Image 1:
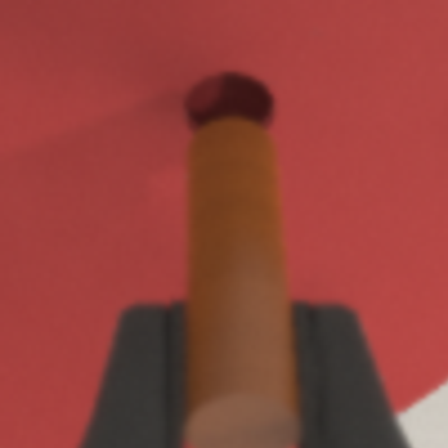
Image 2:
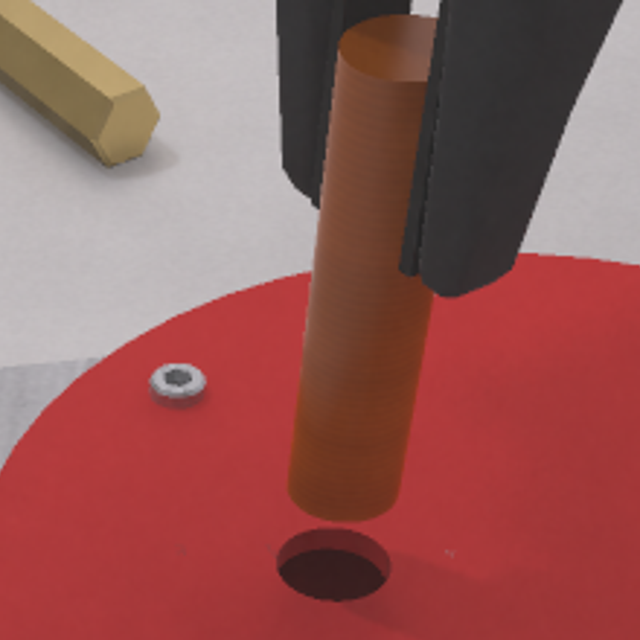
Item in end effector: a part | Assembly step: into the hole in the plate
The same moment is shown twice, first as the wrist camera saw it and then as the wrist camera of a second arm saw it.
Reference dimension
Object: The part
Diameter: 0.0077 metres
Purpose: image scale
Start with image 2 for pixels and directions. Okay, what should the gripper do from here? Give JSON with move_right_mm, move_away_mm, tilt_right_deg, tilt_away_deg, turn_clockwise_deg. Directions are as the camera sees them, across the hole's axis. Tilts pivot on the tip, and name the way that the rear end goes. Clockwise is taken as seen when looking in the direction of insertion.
{"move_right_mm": 0.1, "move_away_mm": 0.1, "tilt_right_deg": 0, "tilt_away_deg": 0, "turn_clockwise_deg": 0}
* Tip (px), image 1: (231, 155)
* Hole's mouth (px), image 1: (229, 110)
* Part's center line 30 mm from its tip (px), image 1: (243, 432)
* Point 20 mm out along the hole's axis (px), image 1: (236, 265)
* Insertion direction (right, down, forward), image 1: [0.00, -0.73, 0.69]
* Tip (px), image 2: (343, 487)
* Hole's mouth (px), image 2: (333, 563)
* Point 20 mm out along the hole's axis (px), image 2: (370, 311)
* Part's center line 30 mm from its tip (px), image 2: (407, 47)
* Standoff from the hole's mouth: 7 mm
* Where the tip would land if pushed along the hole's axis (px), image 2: (331, 564)
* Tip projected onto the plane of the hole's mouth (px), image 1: (229, 108)
